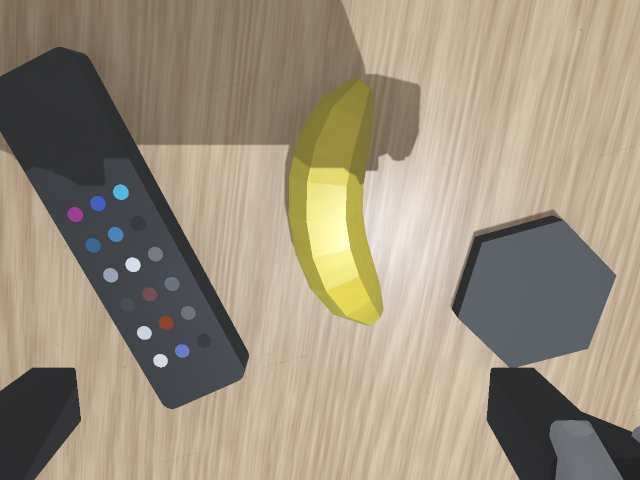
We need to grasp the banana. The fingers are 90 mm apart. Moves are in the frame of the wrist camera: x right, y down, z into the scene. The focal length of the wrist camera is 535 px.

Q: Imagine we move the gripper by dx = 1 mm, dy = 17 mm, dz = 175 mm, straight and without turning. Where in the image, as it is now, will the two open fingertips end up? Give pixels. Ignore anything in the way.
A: (225, 333) and (389, 333)

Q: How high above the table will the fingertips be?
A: -14 mm

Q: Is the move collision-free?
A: No

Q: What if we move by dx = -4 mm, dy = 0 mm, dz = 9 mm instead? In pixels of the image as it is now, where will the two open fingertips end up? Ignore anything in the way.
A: (79, 384) and (459, 384)
